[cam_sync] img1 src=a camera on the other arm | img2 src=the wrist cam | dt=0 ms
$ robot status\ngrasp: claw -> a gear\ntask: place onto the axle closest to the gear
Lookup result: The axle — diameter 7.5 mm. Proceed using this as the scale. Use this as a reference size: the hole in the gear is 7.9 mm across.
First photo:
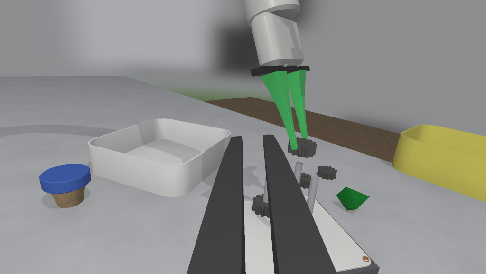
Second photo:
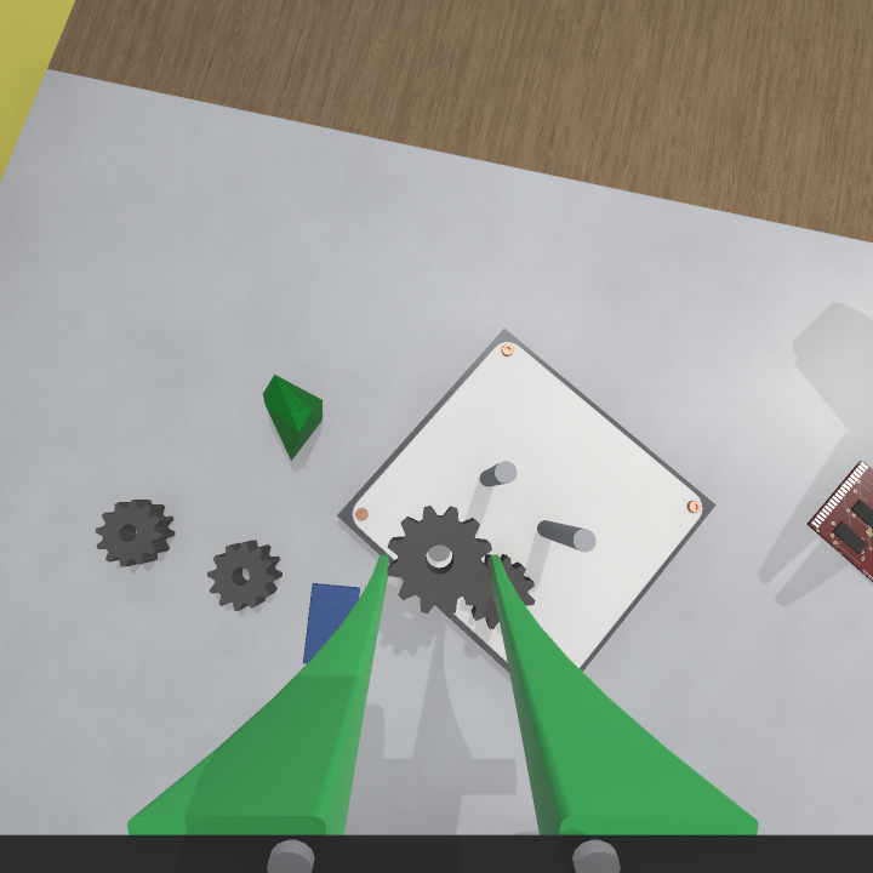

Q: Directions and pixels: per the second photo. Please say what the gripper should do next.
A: It's lined up and straight, so guide it straight on.
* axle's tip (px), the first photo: [299, 163]
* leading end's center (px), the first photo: [301, 152]
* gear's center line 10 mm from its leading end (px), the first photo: [302, 143]
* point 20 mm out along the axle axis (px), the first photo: [302, 146]
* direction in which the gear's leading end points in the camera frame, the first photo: [-0.07, 0.94, 0.32]
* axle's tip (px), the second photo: [439, 550]
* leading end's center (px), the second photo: [439, 554]
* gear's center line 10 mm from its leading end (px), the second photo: [439, 558]
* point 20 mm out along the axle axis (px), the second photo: [439, 557]
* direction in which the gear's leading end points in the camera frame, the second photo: [0.00, 0.12, 0.99]
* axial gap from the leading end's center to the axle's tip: 12.7 mm
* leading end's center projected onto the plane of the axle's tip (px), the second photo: [439, 549]
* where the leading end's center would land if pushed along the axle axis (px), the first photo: [299, 163]
